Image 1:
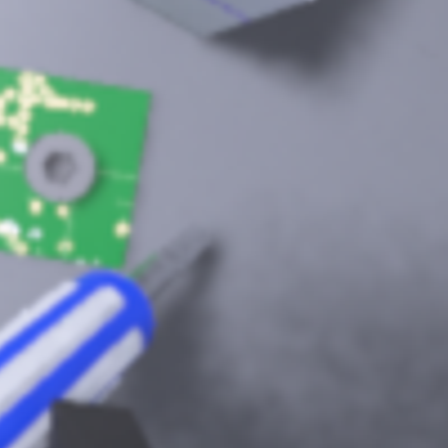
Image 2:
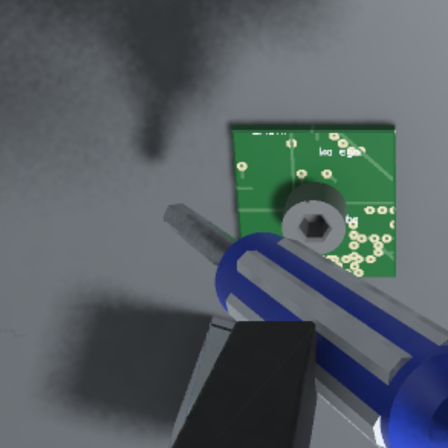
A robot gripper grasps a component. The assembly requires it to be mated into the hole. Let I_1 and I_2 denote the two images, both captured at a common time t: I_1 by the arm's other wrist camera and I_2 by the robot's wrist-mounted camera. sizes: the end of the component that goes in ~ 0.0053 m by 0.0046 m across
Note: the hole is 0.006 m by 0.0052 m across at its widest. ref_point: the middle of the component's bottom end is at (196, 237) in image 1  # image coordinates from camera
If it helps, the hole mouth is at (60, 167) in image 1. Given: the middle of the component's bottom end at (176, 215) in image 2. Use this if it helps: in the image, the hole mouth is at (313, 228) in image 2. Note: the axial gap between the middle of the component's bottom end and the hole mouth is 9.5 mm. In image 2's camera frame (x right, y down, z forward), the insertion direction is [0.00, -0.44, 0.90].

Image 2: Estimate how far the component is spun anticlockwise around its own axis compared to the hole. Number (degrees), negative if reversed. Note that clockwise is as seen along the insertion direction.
0
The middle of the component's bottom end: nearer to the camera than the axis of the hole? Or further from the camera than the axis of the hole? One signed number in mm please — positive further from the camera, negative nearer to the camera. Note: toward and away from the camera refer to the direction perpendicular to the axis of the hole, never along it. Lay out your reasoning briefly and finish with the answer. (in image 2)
Tip at (176, 215), hole at (313, 228)
Gap along the axis ≈ 9.5 mm
Pushed straight in, it lands at (185, 190)
Its miss has a component of 6.9 px nearer to the camera
Scale that way ≈ 4.44 px/mm
Offset = 6.9 / 4.44 = 1.6 mm
=> -1.6
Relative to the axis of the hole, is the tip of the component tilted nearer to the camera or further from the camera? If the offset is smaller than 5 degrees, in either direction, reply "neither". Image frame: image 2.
Further
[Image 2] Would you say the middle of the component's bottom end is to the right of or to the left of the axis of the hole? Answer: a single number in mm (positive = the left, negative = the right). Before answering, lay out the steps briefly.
Tip at (176, 215), hole at (313, 228)
Gap along the axis ≈ 9.5 mm
Pushed straight in, it lands at (185, 190)
Its miss has a component of 133.6 px to the left
Scale that way ≈ 5.2 px/mm
Offset = 133.6 / 5.2 = 25.7 mm
=> +25.7
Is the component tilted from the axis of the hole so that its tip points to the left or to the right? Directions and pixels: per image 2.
Left
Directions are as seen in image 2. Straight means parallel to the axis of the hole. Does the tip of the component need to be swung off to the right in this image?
Yes.
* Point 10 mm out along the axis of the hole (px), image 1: (67, 168)
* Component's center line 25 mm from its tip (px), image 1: (150, 279)
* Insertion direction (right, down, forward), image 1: [-0.03, -0.04, 1.00]
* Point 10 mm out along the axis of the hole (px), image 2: (309, 255)
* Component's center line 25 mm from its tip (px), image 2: (219, 247)
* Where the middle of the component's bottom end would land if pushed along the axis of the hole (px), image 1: (184, 233)
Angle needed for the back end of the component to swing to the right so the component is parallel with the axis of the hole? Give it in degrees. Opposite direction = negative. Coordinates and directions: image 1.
+30
